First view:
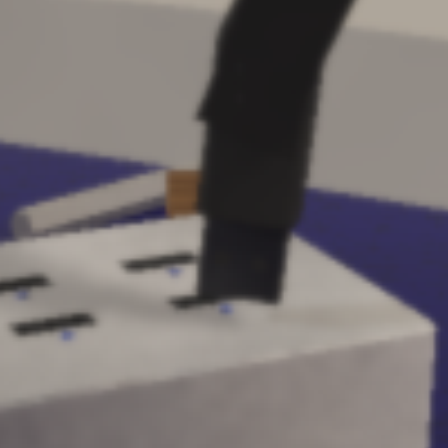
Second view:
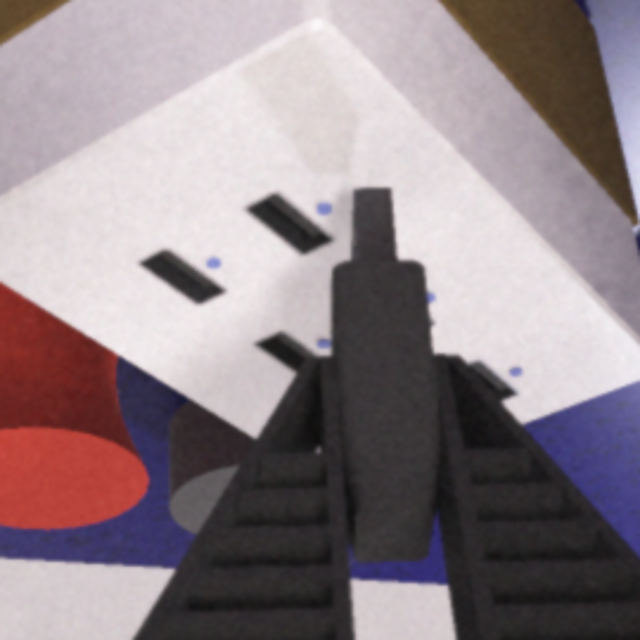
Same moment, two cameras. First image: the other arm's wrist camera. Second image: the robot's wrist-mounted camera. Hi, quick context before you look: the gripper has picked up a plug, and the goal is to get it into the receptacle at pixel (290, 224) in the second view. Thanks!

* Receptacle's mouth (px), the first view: (209, 298)
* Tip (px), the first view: (238, 294)
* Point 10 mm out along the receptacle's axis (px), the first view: (211, 234)
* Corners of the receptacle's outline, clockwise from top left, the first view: (165, 299), (239, 287), (253, 298), (179, 310)
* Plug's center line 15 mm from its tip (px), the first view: (252, 193)
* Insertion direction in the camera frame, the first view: [-0.05, 0.89, 0.45]
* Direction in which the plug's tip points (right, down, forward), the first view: [-0.14, 0.89, 0.42]
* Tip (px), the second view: (370, 221)
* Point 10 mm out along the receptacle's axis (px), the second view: (294, 289)
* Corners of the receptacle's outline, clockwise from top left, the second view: (245, 208), (276, 192), (333, 239), (303, 254)
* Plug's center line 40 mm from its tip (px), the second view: (391, 506)
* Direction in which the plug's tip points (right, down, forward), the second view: [-0.02, -0.80, 0.60]
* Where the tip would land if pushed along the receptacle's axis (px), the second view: (367, 192)
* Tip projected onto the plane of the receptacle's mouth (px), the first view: (238, 324)
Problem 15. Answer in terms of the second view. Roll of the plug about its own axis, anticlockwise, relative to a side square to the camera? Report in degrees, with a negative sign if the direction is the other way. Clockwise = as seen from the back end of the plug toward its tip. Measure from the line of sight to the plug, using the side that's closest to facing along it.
-5
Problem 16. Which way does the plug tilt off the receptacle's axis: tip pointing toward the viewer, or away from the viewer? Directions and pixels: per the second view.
Away
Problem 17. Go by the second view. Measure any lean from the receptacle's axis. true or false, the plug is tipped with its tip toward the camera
false
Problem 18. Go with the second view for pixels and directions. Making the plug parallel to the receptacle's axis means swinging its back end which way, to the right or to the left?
Right
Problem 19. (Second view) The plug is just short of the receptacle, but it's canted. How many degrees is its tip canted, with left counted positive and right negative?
-2°
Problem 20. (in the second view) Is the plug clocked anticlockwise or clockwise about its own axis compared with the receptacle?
Clockwise
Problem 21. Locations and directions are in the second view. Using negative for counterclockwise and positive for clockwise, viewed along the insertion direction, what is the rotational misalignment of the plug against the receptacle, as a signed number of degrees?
+36°
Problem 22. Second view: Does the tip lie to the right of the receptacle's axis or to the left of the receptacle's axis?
Right
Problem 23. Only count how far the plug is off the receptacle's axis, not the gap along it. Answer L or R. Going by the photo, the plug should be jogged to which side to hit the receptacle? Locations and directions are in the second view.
L
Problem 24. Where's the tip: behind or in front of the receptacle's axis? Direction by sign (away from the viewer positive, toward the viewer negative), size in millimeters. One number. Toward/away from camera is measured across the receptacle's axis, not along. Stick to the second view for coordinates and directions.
-4.9
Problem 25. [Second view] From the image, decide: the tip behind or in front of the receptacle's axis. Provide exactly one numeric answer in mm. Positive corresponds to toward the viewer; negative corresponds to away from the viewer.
+4.9
